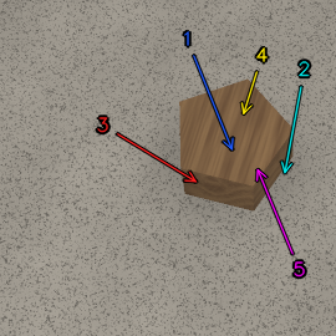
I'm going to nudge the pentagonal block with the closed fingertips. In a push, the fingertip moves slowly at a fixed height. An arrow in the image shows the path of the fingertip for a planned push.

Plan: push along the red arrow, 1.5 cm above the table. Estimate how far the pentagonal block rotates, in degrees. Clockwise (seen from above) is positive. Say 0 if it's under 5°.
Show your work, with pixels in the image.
The push goes from [117, 133] to [195, 181].
In the image, it goes mostly right.
The center of mass is at [231, 146].
The push's line passes below the center of mass.
Pushing right, below the center of mass, turns it counterclockwise.
Answer: -32
